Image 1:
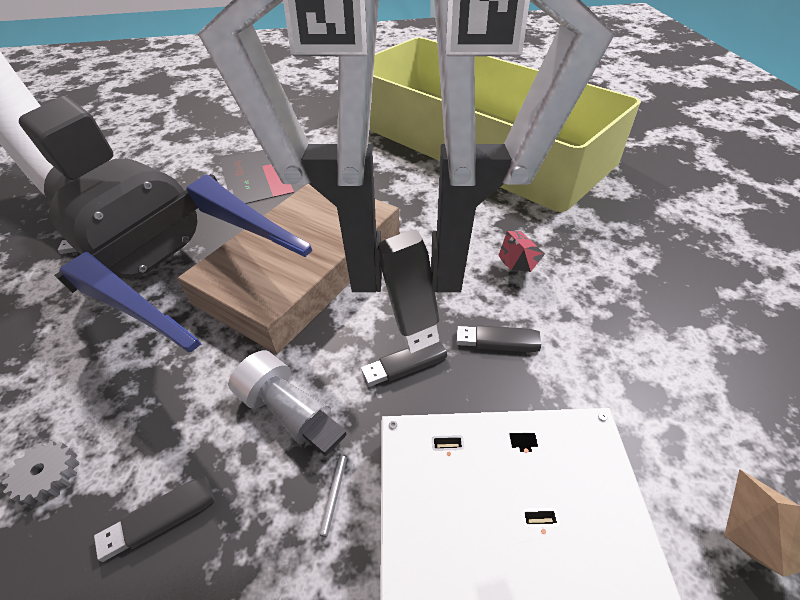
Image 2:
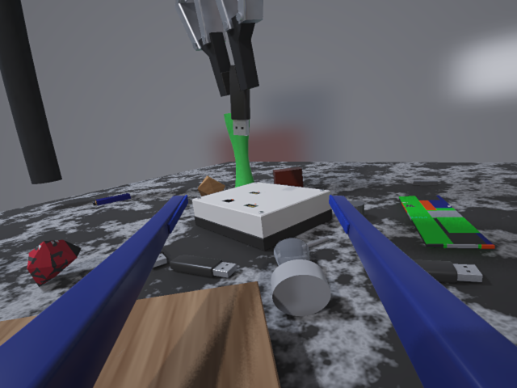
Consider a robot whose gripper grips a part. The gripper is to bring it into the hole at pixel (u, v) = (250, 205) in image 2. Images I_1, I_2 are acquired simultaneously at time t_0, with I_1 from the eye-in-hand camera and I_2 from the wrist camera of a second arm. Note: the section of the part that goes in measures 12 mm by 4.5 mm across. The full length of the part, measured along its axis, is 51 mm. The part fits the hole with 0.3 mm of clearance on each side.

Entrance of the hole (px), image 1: x=447, y=442
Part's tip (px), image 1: x=423, y=343
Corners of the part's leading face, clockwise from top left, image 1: x=406, y=345, x=435, y=333, x=439, y=341, x=410, y=353
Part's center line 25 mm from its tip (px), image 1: x=413, y=299
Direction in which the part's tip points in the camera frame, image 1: [0.16, 0.67, 0.72]
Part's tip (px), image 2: x=241, y=134
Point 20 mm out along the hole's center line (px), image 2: x=248, y=183
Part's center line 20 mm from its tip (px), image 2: x=240, y=108
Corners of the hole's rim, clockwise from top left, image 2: x=244, y=205, x=248, y=204, x=257, y=205, x=253, y=207
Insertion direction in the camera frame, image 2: [0.11, 0.97, 0.23]
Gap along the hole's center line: 62.4 mm
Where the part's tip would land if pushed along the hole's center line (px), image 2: x=250, y=210
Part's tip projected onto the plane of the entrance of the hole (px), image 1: x=422, y=424
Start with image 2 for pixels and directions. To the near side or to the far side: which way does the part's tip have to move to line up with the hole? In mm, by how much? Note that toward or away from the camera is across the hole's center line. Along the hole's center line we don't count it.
15.0 mm to the far side
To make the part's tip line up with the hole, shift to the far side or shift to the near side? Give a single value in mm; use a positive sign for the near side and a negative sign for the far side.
-15.0
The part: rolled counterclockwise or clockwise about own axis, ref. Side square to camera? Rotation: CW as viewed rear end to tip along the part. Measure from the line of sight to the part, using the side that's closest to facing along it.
Clockwise
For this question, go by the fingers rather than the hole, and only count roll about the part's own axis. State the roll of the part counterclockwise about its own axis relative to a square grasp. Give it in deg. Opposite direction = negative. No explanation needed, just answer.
22
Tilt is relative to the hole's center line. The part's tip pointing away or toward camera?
away
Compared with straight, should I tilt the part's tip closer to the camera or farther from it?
Closer to the camera.
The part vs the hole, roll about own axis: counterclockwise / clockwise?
Counterclockwise
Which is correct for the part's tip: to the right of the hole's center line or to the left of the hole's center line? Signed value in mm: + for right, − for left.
-1.0
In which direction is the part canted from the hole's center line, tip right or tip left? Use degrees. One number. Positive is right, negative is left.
-5
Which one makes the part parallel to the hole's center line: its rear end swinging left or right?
Left
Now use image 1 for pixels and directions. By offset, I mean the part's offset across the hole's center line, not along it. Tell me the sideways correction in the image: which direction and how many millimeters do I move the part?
Right, 12.4 mm
